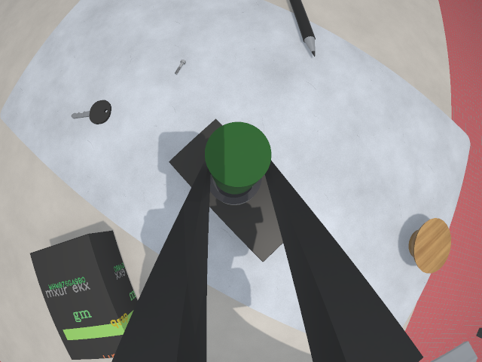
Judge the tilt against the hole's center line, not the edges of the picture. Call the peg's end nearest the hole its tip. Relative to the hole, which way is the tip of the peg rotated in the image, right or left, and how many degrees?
Left, 2.2 degrees
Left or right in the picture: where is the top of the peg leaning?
Right
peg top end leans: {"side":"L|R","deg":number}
{"side":"R","deg":2.2}
